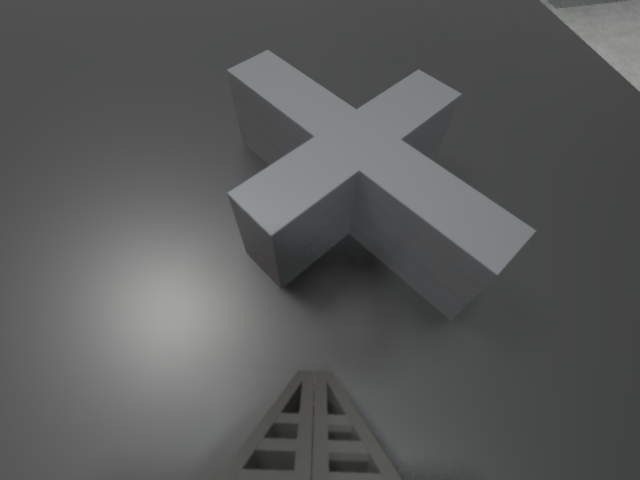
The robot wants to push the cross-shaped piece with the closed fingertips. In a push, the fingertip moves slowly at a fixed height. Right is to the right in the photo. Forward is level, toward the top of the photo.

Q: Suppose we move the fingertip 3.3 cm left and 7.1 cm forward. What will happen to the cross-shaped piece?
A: It slides, and turns clockwise by about 40° (seen from above).
